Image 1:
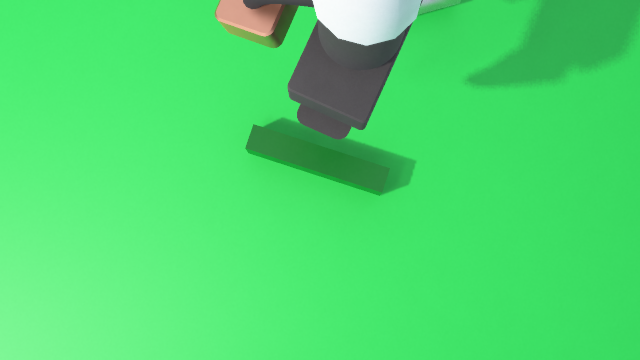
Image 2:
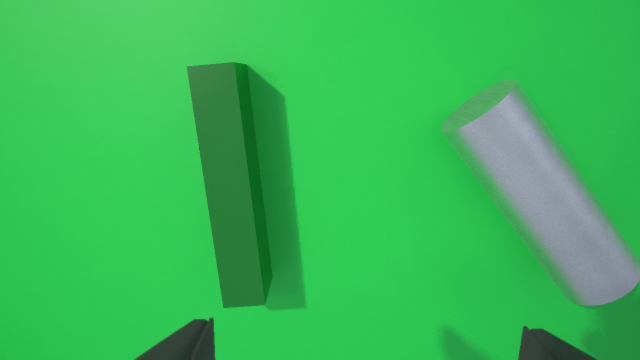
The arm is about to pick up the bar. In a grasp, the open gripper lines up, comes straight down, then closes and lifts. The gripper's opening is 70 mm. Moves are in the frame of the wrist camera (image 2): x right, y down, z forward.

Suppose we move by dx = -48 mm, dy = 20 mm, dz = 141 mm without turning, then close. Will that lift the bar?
Yes

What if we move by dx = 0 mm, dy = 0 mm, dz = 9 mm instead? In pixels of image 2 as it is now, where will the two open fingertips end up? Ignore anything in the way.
(223, 325) and (503, 333)

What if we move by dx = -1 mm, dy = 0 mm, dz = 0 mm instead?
(211, 338) and (516, 347)
